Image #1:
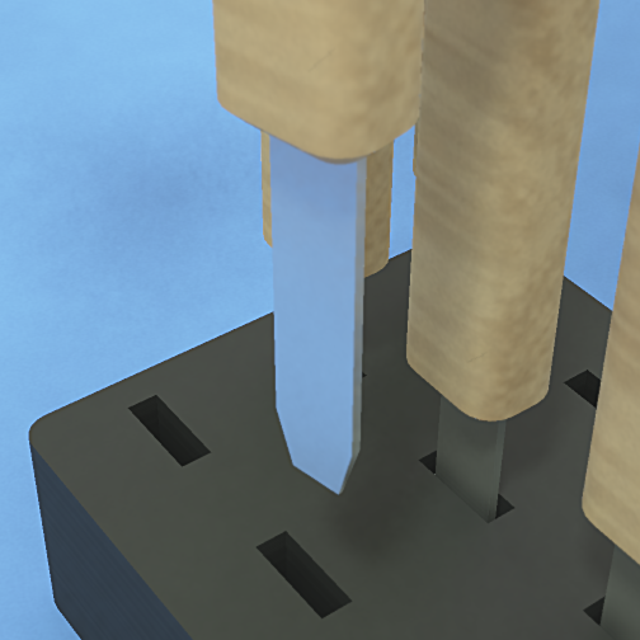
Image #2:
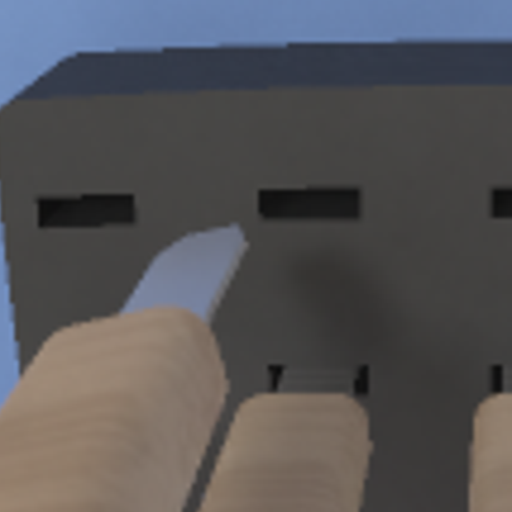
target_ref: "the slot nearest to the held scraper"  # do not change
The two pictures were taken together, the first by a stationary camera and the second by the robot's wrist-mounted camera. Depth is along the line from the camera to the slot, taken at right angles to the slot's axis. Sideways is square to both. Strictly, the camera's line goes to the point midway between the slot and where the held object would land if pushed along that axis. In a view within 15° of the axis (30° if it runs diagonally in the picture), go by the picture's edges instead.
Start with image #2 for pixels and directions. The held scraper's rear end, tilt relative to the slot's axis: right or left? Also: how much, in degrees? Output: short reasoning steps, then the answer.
Tip at (211, 232)
50 mm back along its center line: (134, 372)
If it were straight, that would be at (130, 374)
The difference has a component of 2.2 px right
At about 9.55 px/mm, that's 2.2 / 9.55 = 0.2 mm
Its rear end leans asin(0.2 / 50) = 0° that way
Answer: 0°
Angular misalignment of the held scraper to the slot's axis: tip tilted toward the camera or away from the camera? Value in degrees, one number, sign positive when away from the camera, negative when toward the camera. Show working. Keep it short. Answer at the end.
If it were straight, the held scraper would be seen about 20° from end-on
It's seen about 19° from end-on
Its rear end leans 20 - 19 = 1° toward the camera, so its tip points away from the camera
Answer: 1
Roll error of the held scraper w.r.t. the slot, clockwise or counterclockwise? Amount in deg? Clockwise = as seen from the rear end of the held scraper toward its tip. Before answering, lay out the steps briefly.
Across its tip, its midline runs from (186, 238) to (238, 226)
Matched to the slot, that would run from (185, 233) to (238, 232)
So it's rolled about 11° counterclockwise
Answer: Counterclockwise, 11°
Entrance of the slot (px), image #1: (303, 573)
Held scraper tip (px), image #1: (317, 478)
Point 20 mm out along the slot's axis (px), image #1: (303, 467)
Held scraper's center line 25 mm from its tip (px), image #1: (317, 312)
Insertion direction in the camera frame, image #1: [0.00, 0.78, 0.63]
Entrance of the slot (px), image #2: (310, 204)
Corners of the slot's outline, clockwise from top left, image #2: (258, 189), (361, 187), (362, 219), (260, 221)
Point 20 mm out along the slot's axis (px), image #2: (293, 244)
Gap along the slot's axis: 28.7 mm
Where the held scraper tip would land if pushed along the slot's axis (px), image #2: (245, 176)
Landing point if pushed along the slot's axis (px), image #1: (316, 635)
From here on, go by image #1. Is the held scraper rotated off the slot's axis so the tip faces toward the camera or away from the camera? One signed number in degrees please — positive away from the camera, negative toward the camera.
0
